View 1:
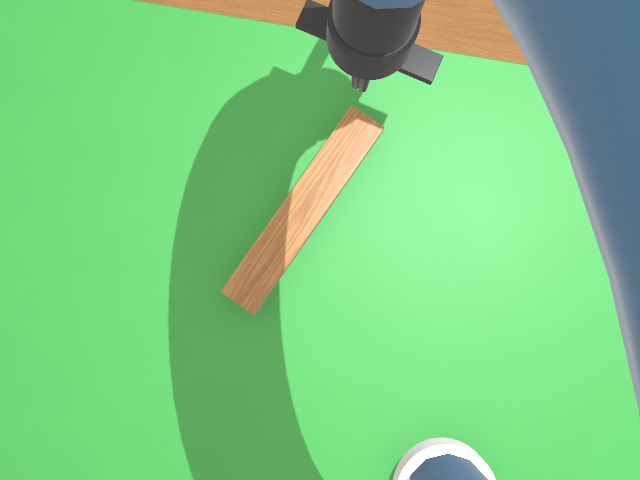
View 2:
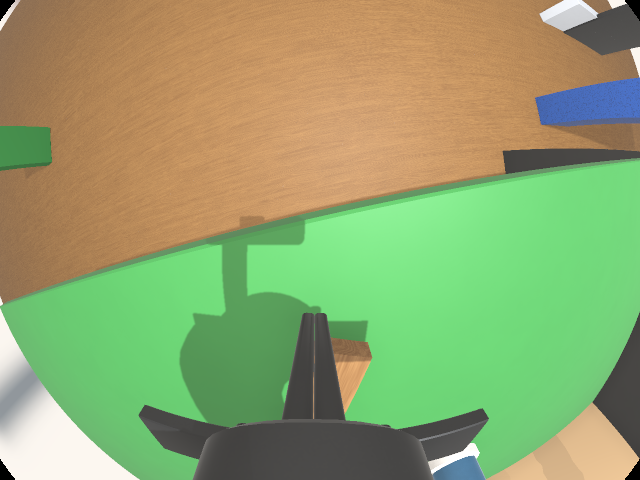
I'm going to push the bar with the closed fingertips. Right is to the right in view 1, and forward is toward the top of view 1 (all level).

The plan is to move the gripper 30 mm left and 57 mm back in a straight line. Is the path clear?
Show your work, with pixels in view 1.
Path of the gripper's tip: (359, 86) to (327, 145)
Height above the table: 11 mm to 11 mm
After 18 mm, a finger hits the bar at (351, 105).
Answer: No.
